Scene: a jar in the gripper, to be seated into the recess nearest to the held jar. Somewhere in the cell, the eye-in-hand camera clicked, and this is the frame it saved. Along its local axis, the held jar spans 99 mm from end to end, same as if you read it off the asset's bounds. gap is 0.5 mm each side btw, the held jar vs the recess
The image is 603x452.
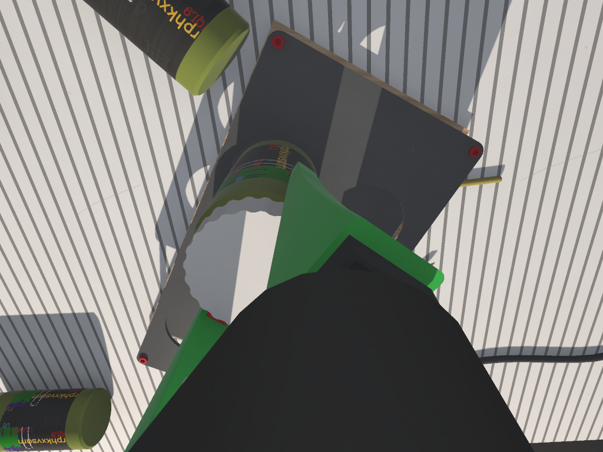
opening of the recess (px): [272, 181]
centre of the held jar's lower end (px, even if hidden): [275, 181]
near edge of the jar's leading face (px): [283, 144]
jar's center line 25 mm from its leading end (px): [271, 196]
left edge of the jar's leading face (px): [237, 172]
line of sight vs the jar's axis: 19°
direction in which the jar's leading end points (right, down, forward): [0.01, -0.43, 0.91]
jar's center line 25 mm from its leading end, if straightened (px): [272, 196]
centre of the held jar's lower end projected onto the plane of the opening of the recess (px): [275, 181]
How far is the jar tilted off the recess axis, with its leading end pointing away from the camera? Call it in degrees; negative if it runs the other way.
0
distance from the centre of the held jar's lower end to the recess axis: 1 mm
